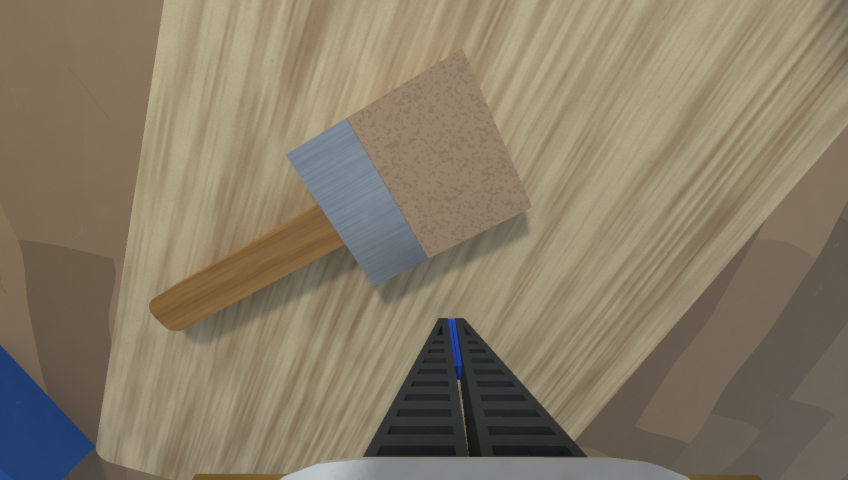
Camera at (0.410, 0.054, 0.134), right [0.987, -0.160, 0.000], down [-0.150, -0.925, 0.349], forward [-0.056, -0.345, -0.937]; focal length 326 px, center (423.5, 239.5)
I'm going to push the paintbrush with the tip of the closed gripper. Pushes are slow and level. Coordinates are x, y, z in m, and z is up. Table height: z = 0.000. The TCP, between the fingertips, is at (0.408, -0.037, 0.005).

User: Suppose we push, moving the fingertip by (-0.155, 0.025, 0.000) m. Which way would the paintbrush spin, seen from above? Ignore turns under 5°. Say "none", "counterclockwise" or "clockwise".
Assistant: none
